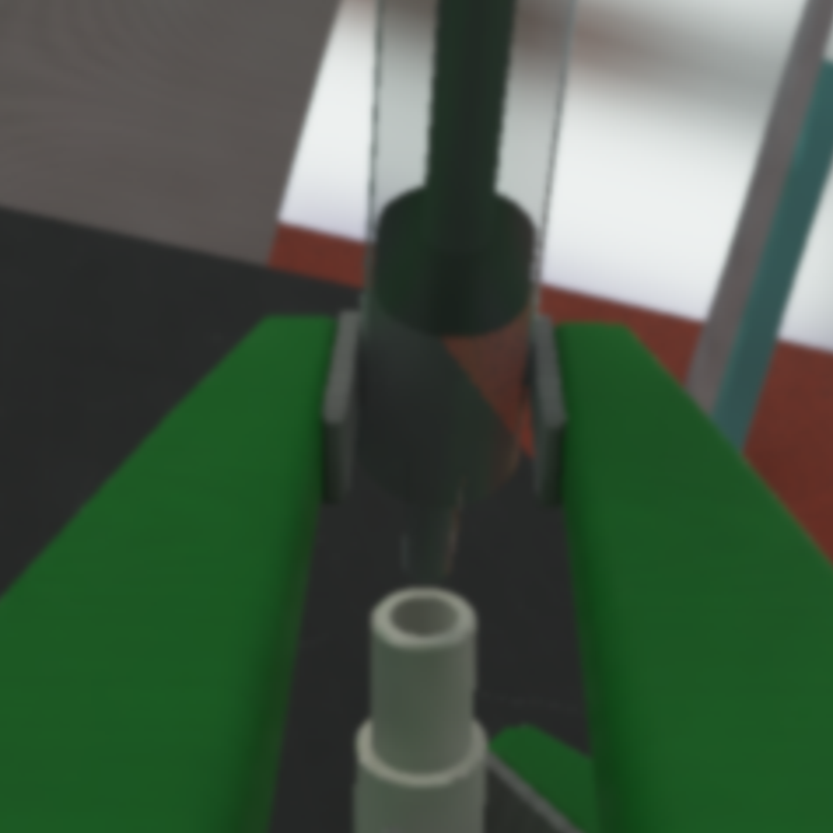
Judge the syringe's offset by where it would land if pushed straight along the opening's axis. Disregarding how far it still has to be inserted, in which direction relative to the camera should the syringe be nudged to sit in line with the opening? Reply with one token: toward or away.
away
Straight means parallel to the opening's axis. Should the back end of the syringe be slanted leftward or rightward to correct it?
It should be slanted leftward.
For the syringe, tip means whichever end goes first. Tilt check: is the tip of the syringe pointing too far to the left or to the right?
left
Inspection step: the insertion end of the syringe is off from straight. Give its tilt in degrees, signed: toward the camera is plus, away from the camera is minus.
-18.2°
